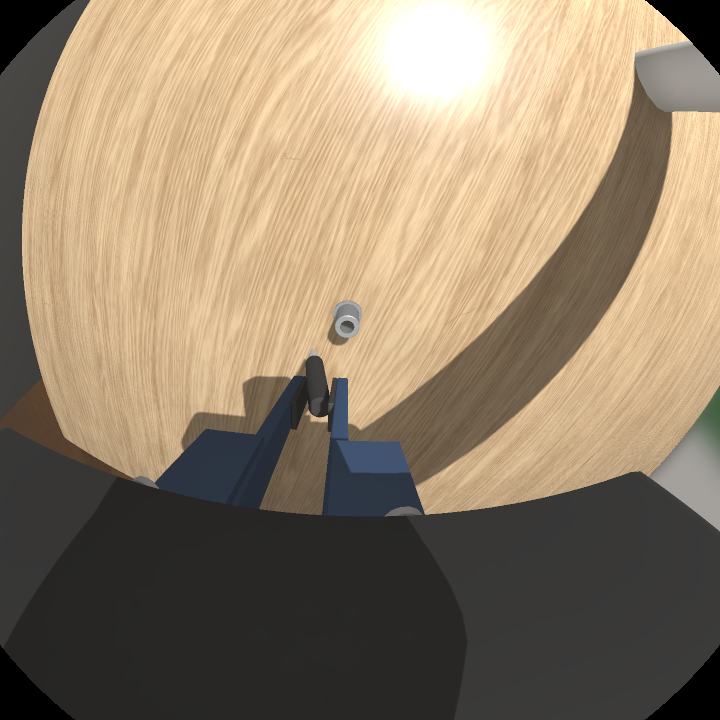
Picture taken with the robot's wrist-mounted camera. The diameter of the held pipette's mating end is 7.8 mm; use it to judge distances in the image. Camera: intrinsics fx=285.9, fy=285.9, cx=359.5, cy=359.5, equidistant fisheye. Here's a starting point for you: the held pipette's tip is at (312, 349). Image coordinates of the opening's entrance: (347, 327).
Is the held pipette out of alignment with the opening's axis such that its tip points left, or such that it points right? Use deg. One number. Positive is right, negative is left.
-9
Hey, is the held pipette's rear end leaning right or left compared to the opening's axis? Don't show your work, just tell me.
right
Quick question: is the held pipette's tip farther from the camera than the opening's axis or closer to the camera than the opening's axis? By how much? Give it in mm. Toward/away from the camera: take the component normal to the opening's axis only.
10 mm farther
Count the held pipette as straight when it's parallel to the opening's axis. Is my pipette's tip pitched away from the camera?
Yes.
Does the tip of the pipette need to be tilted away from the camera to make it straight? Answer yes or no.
no
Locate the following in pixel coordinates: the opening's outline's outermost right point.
(354, 328)
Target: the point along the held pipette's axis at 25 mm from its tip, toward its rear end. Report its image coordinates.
(314, 368)
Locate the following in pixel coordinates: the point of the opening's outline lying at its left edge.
(340, 326)
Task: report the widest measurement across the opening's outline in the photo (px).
14
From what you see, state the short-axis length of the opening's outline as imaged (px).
13
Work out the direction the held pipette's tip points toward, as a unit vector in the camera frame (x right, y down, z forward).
[-0.20, -0.39, 0.90]
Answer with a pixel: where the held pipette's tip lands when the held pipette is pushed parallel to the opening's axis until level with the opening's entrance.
(315, 338)
